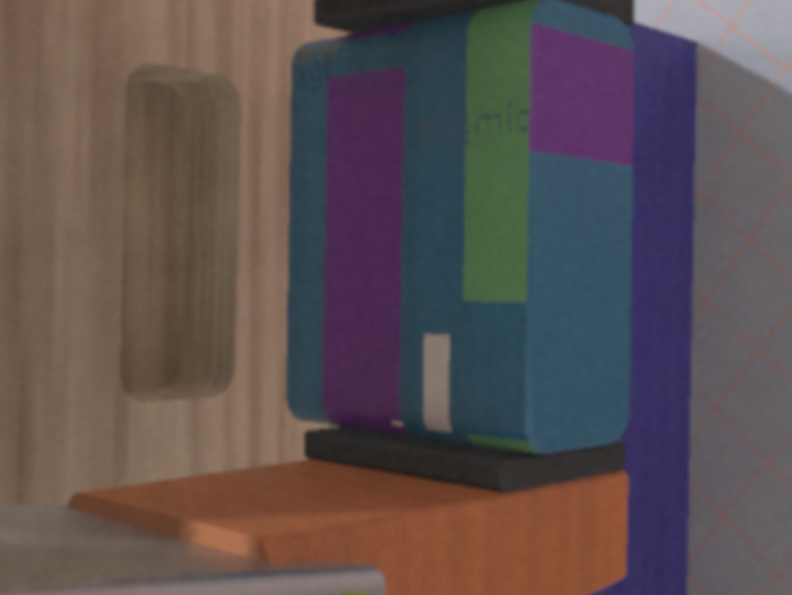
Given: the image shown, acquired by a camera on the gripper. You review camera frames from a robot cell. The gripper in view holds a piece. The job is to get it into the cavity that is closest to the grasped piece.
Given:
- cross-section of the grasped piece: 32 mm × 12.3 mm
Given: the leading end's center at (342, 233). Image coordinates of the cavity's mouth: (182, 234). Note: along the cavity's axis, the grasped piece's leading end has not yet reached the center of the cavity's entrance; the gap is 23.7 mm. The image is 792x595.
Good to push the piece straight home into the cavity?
Yes. It's lined up and straight, so slide it straight in.
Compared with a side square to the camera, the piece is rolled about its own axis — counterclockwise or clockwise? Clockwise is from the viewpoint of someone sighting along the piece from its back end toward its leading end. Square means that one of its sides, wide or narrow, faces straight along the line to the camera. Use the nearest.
clockwise
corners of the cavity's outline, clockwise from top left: (126, 58), (241, 78), (234, 396), (119, 404)
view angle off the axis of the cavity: 34°
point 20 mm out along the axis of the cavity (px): (314, 231)
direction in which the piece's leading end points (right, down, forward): [-0.76, 0.00, 0.65]
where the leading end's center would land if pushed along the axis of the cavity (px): (182, 236)
